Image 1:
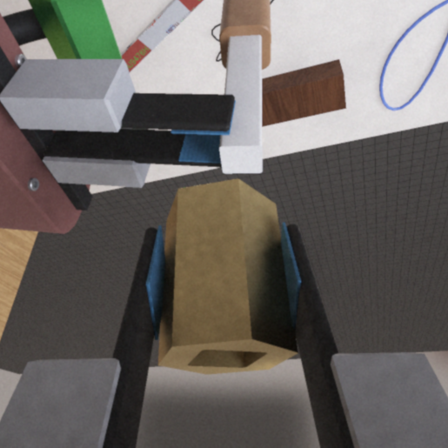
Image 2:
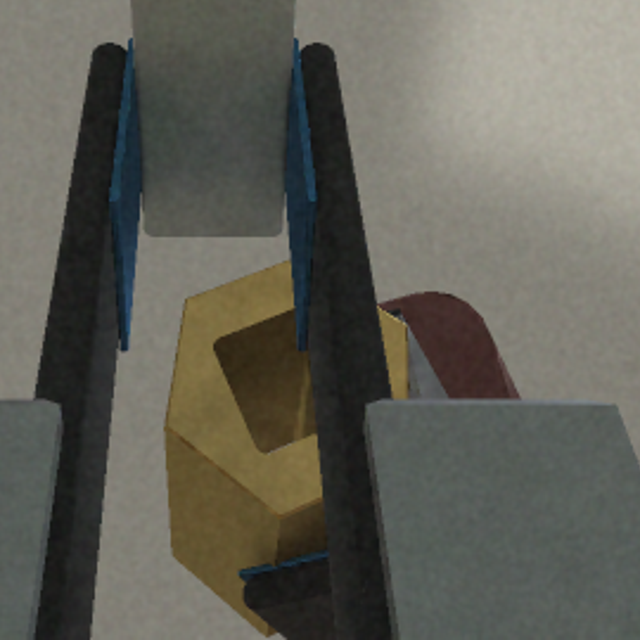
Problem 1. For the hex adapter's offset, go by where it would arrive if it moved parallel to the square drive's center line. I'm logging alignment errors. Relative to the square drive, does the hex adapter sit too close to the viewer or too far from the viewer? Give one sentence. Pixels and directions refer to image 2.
It sits too close to the viewer.
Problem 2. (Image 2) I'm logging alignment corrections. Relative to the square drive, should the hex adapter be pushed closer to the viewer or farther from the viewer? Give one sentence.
It should be pushed farther from the viewer.
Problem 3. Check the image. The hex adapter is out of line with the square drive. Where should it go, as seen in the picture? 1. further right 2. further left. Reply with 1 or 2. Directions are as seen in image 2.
2
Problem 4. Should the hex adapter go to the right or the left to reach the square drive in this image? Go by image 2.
The left
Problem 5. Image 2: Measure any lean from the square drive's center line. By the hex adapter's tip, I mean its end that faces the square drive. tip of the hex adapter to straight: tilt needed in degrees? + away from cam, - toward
+6°
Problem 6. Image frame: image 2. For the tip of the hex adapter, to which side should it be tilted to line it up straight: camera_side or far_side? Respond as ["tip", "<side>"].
["tip", "far_side"]
